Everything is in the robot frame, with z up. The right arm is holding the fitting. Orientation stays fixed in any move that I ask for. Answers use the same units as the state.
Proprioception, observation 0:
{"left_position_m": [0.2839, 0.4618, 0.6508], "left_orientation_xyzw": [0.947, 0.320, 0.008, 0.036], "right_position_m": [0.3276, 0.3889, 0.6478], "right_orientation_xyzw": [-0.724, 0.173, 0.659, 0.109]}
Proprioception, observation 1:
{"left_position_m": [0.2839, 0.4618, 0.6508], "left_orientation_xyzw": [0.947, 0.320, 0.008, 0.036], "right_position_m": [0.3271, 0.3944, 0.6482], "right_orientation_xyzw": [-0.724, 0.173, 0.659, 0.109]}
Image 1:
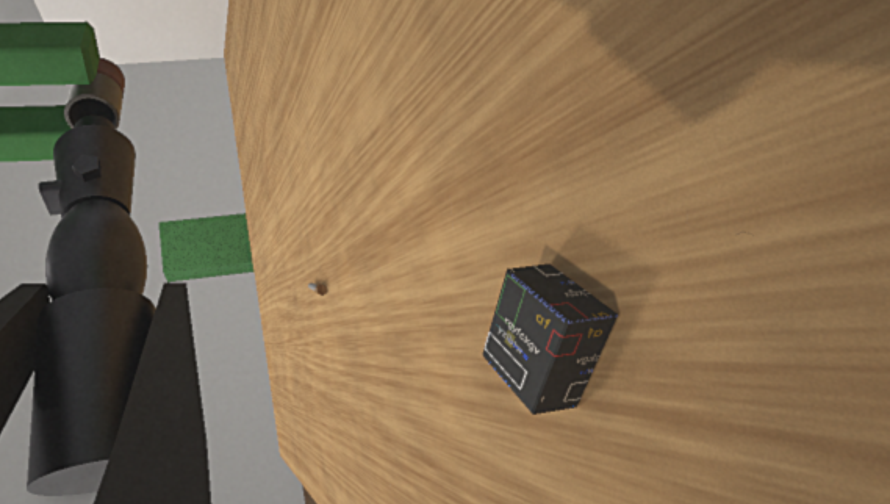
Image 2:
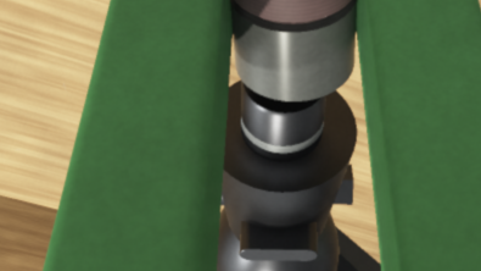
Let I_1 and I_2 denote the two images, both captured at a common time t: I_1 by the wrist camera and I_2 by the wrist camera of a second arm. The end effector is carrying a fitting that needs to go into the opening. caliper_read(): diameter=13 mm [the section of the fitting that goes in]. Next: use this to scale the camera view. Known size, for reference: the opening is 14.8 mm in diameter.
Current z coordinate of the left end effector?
0.6508
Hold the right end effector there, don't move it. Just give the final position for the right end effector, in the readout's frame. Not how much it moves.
[0.3271, 0.3944, 0.6482]
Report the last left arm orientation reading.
[0.947, 0.320, 0.008, 0.036]
